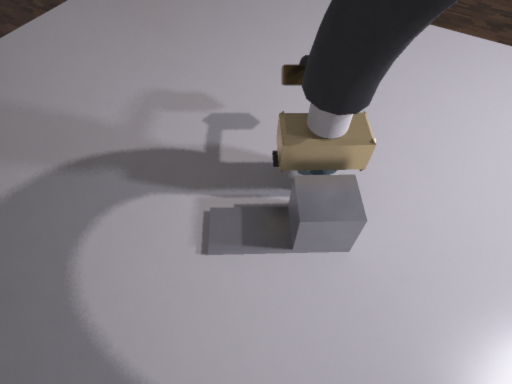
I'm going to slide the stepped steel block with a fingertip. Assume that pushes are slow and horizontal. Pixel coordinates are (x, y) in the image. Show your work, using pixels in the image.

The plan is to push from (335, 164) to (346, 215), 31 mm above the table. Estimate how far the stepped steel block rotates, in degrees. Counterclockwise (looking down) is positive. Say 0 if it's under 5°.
Center of mass: (310, 217)
Looking along the push, its line passes 39 mm left of the center of mass.
Pushing on the left turns it clockwise.
Answer: -21
